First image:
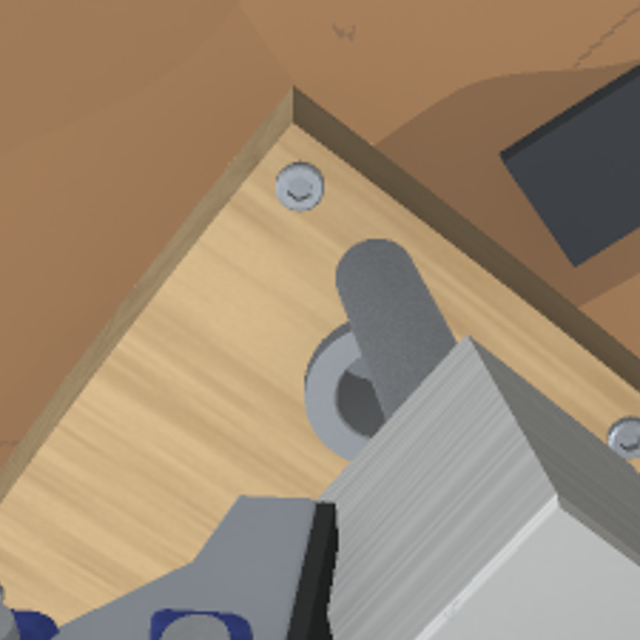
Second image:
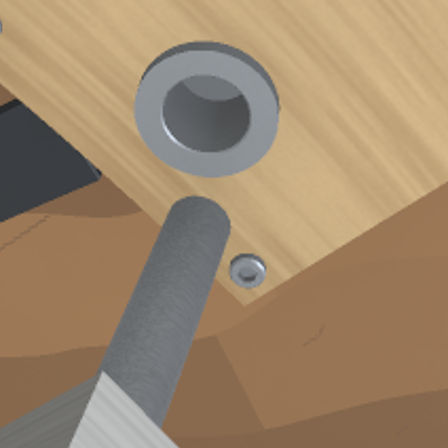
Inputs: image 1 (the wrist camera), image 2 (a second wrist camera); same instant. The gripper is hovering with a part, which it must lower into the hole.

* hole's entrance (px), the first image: x=385, y=397
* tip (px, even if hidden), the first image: x=373, y=272
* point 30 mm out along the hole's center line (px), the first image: x=402, y=523
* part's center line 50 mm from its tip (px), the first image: x=465, y=474
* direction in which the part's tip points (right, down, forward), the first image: [-0.21, -0.53, 0.82]
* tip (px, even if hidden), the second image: x=201, y=218
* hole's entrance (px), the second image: x=205, y=115
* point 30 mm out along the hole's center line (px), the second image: x=182, y=230
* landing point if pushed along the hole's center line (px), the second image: x=201, y=217
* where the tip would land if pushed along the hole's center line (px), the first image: x=373, y=270
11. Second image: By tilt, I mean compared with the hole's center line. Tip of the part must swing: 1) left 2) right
1
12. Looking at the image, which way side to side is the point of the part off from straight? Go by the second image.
Right
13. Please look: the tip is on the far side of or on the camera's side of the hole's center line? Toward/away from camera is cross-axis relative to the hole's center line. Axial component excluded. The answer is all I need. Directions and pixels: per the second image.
far side
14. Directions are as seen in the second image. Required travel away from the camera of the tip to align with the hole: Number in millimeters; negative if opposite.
-17.0
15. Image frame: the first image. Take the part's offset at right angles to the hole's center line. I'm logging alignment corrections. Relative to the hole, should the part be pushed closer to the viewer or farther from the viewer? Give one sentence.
It should be pushed farther from the viewer.
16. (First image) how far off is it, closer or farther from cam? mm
closer, 17.1 mm
